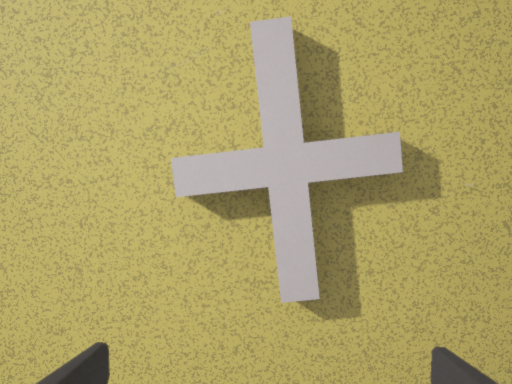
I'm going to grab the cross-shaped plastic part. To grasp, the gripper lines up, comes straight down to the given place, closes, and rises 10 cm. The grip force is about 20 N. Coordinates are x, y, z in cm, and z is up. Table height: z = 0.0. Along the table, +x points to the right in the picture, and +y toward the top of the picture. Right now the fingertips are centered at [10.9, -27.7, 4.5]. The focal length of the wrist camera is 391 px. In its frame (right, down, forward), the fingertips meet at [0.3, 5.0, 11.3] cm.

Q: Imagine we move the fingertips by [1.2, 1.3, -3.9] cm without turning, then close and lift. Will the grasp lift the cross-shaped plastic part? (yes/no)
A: yes

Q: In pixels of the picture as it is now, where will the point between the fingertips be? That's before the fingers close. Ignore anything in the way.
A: [300, 278]

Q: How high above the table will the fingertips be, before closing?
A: 0.6 cm
